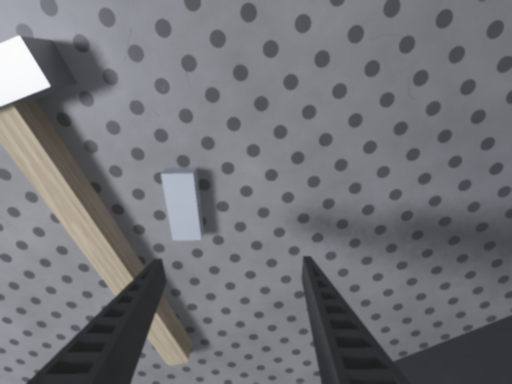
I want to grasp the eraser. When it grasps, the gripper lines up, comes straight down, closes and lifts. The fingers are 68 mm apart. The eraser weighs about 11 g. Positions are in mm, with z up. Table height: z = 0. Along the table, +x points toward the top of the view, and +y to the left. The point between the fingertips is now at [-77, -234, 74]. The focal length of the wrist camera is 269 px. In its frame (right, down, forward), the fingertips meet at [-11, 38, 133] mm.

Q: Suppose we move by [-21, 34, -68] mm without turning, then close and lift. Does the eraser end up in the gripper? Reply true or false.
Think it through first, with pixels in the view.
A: Open fingertips: [150, 230] and [240, 228]
Their height above the table: 7 mm
Way in: clear.
The fingers overlap it by 5 mm from their tips.
Width at the pads: 22 mm
Once gripped, the pads press on it head-on.
Weight: about 11 g
Center of mass: [184, 205], 21 mm horizontally from the middle of where it's gripped
The pads can hold that.
Answer: true

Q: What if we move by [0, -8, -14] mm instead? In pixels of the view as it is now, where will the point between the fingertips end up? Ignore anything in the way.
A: [249, 251]

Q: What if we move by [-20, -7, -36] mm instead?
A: [249, 253]

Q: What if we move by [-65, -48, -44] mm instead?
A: [305, 296]

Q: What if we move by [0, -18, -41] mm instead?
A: [266, 224]
